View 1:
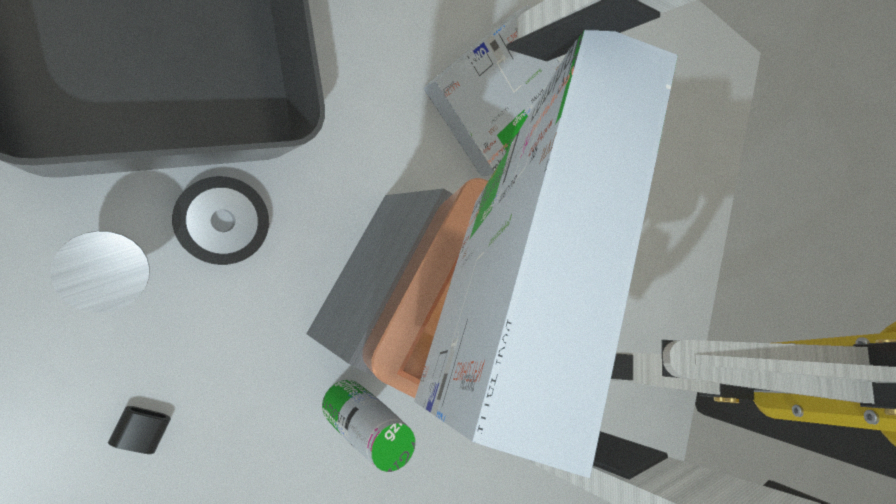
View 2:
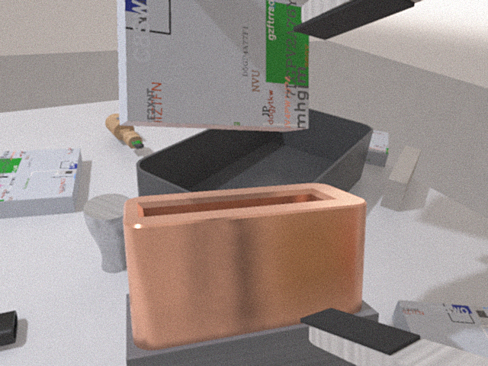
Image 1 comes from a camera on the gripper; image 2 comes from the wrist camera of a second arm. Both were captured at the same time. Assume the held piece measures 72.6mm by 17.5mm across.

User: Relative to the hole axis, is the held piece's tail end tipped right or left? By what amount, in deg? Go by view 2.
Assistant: Right, 1°
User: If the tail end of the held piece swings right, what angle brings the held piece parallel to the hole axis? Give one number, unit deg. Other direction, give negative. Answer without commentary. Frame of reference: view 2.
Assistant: -1
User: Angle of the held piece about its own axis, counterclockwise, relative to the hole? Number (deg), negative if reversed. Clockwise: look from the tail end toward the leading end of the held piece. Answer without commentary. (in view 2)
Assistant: 9
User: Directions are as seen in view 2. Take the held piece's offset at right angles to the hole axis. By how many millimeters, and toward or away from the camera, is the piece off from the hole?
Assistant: 3.4 mm away from the camera.
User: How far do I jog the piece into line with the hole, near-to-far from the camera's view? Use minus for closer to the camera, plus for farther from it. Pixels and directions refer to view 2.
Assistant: -3.4 mm
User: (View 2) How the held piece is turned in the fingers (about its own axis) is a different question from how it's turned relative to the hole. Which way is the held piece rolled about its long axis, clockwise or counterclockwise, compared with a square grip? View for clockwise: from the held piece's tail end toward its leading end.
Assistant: Clockwise
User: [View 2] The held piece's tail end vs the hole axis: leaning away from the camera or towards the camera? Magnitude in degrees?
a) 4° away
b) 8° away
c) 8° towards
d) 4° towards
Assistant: b
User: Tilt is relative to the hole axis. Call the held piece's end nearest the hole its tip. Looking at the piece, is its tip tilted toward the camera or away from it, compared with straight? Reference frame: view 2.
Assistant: toward
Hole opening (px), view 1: (465, 299)
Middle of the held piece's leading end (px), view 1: (470, 304)
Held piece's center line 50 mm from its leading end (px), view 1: (508, 277)
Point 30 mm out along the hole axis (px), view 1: (489, 296)
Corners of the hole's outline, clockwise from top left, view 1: (486, 211), (522, 233), (444, 392), (403, 371)
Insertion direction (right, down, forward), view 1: [-0.24, 0.11, 0.96]
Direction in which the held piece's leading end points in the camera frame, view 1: [-0.14, 0.23, 0.96]
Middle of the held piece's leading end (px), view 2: (218, 127)
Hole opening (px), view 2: (237, 200)
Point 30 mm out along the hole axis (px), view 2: (235, 125)
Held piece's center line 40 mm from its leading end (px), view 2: (218, 22)
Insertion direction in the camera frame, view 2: [0.02, 0.98, 0.21]
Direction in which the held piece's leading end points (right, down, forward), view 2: [0.00, 1.00, 0.06]
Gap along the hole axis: 29.2 mm
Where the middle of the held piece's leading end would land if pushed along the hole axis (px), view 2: (221, 199)
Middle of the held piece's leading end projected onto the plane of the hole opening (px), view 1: (449, 305)
